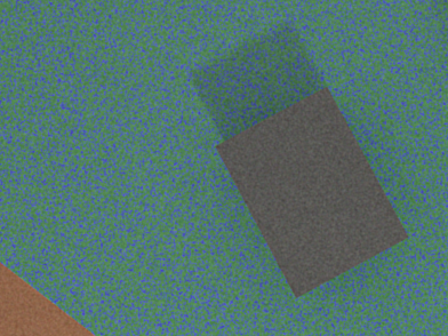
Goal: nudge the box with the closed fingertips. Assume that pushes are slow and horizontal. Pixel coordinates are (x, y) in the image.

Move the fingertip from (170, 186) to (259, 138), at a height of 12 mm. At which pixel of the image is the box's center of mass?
(312, 192)

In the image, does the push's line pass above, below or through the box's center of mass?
Above it

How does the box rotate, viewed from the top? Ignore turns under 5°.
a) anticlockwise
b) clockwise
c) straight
b
